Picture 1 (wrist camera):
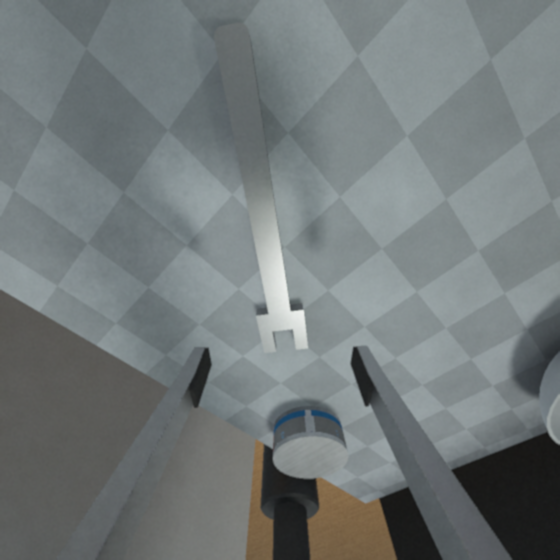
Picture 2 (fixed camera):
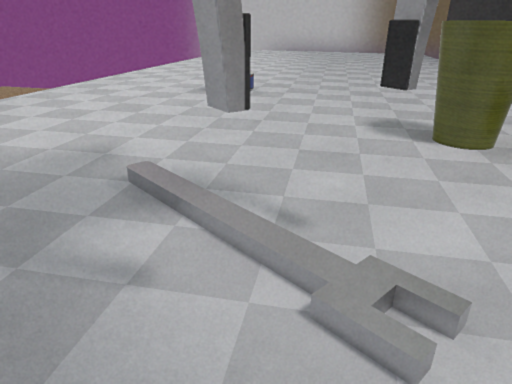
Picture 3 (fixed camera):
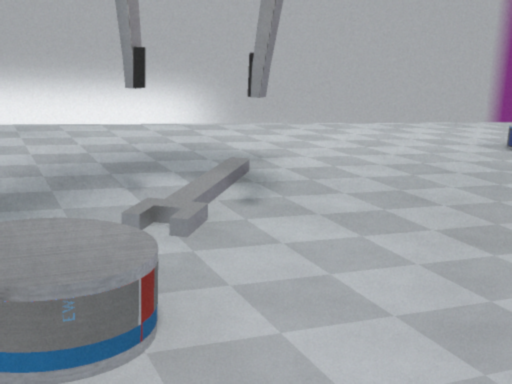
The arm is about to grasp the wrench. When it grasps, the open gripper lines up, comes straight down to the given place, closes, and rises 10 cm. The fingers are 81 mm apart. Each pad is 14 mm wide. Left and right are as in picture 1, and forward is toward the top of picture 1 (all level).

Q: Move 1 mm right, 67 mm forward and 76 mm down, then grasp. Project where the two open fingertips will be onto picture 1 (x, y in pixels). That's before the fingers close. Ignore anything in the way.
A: [226, 211] and [337, 210]

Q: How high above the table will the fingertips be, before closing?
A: 6 mm

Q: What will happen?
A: It's held firmly, and lifts cleanly.

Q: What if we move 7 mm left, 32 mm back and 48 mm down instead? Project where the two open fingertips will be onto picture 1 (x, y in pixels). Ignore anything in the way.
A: [222, 342] and [321, 341]

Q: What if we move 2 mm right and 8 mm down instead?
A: [217, 346] and [352, 345]

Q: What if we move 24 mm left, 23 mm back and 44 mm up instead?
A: [140, 464] and [317, 462]

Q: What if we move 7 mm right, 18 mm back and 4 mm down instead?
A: [227, 372] and [357, 371]
